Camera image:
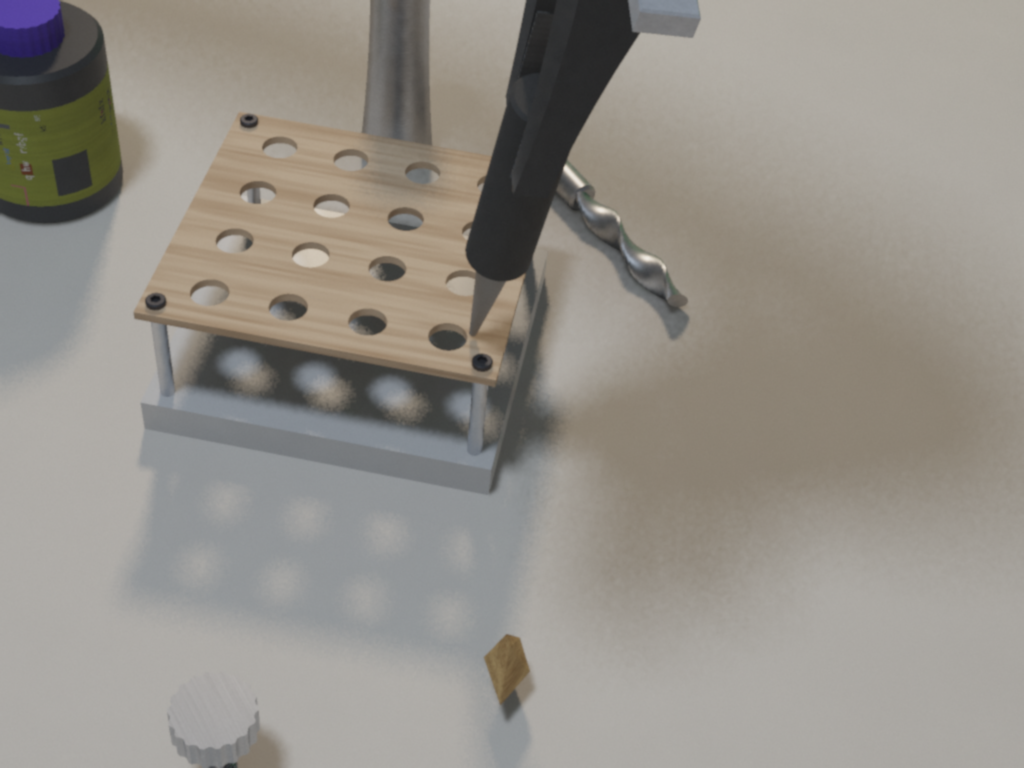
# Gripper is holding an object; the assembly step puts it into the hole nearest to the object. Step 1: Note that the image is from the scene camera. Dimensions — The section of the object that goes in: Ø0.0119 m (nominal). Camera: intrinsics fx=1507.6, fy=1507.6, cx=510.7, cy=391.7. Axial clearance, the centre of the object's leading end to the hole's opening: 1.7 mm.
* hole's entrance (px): (447, 336)
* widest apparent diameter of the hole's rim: 39 px
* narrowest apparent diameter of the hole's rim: 28 px
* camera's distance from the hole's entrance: 47.8 cm
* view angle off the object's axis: 36°
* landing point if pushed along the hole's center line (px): (472, 337)
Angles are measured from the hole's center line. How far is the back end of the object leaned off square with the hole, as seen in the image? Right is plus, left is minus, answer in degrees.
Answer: 8°
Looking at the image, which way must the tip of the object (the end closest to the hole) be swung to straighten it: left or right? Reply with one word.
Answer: right
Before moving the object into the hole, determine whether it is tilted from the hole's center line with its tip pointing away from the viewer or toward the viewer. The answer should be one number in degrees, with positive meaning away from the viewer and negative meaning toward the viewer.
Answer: +11
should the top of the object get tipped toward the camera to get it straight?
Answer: no
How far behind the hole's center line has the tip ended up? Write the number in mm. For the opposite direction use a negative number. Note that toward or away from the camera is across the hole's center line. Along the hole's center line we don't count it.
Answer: +0.6
